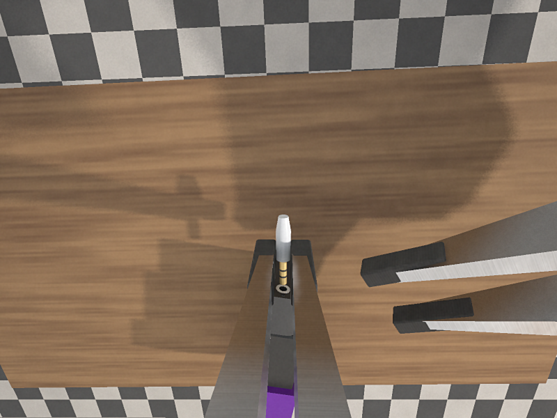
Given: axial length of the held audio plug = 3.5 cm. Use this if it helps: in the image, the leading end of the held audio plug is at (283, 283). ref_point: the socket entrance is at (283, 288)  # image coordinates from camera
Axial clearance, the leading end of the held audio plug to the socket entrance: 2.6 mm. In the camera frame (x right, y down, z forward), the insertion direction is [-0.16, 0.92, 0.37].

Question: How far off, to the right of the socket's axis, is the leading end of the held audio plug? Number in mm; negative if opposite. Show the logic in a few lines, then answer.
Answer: Tip at (283, 283), socket at (283, 288)
Gap along the axis ≈ 2.6 mm
Pushed straight in, it lands at (282, 288)
Its miss has a component of 0.9 px left
Scale that way ≈ 2.07 px/mm
Offset = 0.9 / 2.07 = 0.4 mm
Answer: -0.4

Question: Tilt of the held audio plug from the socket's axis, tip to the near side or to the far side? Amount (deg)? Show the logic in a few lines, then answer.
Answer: Tip at (283, 283)
30 mm back along its center line: (283, 227)
If it were straight, that would be at (294, 227)
The difference has a component of 0.6 px to the near side
At about 0.93 px/mm, that's 0.6 / 0.93 = 0.6 mm
Its tail end leans asin(0.6 / 30) = 1° that way, so its tip points to the far side
Answer: Far side, 1°

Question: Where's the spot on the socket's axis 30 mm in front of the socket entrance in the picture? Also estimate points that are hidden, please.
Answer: (294, 233)

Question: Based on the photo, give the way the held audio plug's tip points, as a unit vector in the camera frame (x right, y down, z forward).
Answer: [0.00, 0.93, 0.37]

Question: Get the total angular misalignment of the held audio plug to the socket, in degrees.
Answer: 9°
